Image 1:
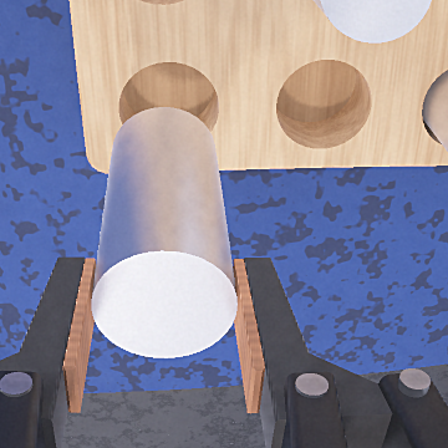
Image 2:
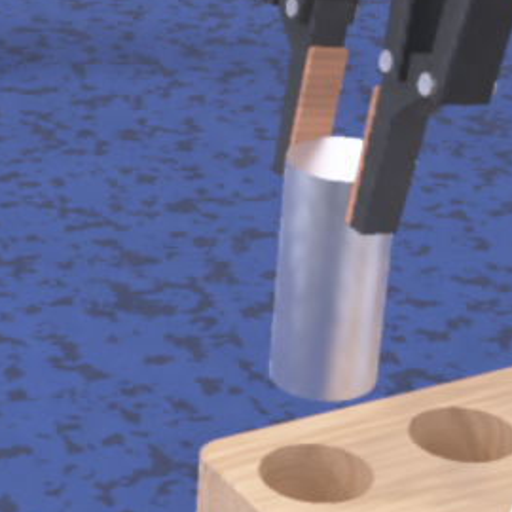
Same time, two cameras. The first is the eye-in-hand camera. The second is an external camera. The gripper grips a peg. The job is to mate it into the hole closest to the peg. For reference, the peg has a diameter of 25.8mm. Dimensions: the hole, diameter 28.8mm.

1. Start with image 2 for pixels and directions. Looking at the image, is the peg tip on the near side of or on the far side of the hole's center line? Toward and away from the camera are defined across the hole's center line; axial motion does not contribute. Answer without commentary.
Far side

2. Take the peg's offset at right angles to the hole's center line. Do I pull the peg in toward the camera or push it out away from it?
Pull it in toward the camera, 1.1 mm.
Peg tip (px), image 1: [163, 154]
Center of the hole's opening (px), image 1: [168, 108]
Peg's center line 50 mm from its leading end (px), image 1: [164, 287]
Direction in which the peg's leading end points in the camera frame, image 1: [0.00, -0.58, 0.82]
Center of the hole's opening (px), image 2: [316, 472]
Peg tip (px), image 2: [322, 375]
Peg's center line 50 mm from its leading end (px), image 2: [340, 182]
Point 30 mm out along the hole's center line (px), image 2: [326, 365]
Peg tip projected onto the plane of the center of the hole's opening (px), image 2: [313, 470]
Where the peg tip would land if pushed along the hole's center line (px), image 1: [164, 108]
